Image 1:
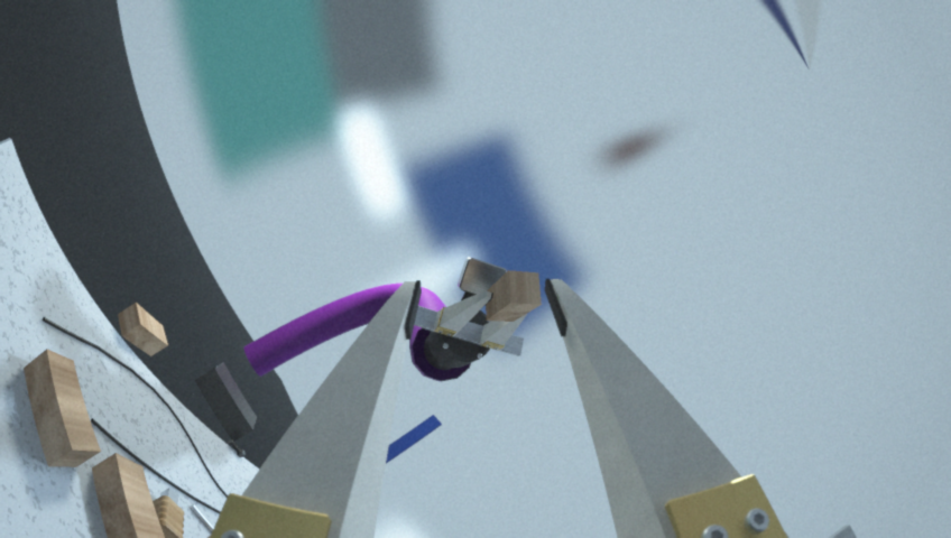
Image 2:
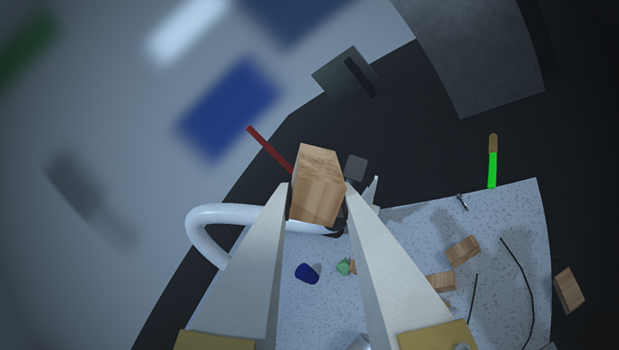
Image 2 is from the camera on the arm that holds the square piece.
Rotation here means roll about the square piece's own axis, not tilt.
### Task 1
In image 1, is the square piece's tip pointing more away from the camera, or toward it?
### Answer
Toward
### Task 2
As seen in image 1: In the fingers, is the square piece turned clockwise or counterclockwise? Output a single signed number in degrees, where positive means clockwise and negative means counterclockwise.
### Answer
-15.0
